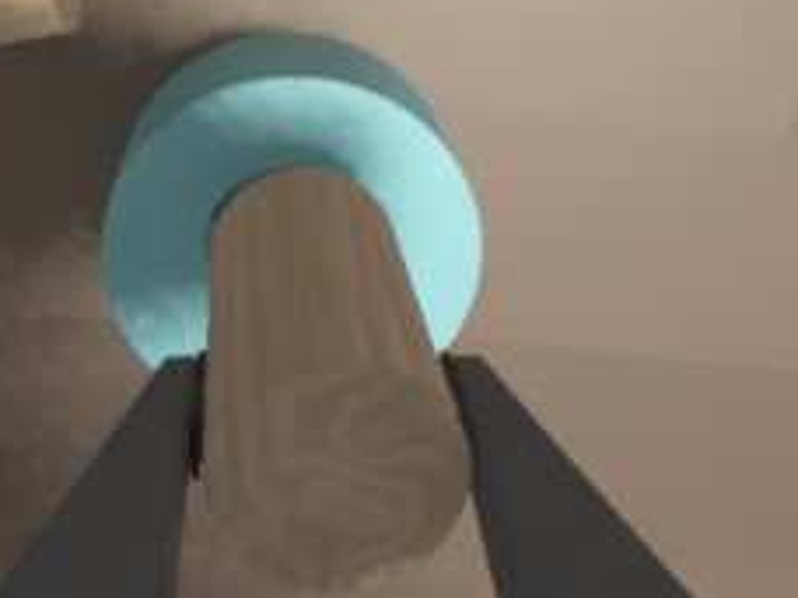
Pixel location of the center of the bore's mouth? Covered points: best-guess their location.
x=291, y=249
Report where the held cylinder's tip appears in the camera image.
x=303, y=255
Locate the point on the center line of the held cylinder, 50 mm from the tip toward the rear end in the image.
x=335, y=462
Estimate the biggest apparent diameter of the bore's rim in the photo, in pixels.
177 px
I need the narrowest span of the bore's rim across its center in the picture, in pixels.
160 px
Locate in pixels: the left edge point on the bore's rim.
x=203, y=256
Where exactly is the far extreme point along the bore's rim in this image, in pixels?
x=297, y=327
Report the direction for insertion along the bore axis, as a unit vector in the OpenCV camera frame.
[-0.03, -0.28, 0.96]
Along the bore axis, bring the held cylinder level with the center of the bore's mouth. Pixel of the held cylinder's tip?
x=301, y=223
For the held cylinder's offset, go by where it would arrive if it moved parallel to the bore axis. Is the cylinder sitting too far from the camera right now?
No
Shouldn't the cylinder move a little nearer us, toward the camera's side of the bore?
No
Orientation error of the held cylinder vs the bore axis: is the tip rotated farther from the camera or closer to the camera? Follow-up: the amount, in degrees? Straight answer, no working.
Closer, 0.1 degrees
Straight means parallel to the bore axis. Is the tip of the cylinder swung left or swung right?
It's swung left.
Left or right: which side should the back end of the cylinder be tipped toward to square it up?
Left
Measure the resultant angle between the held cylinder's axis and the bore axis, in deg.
1.5 degrees
